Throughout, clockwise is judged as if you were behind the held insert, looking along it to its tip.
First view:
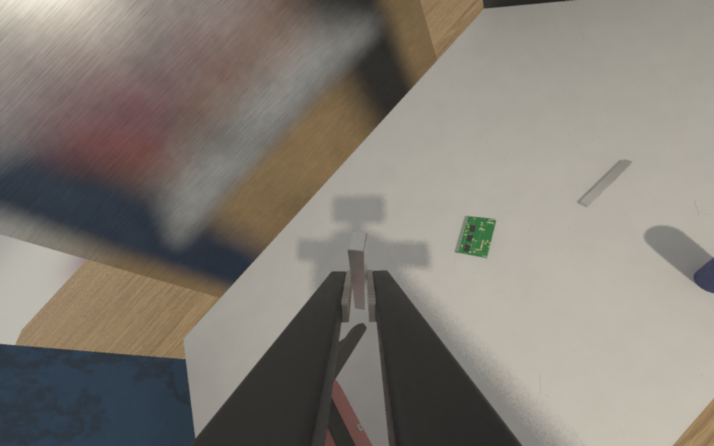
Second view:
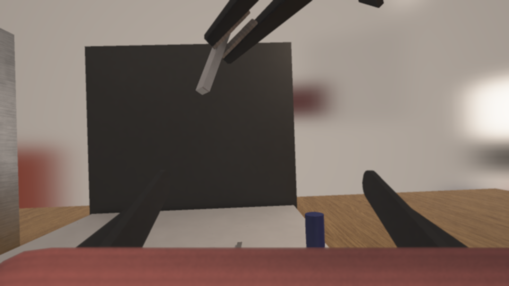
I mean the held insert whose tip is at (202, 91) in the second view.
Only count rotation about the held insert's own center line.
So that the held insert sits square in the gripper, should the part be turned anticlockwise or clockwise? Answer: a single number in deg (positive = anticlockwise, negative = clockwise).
10

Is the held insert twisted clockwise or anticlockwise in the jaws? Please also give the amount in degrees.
Clockwise, 10°
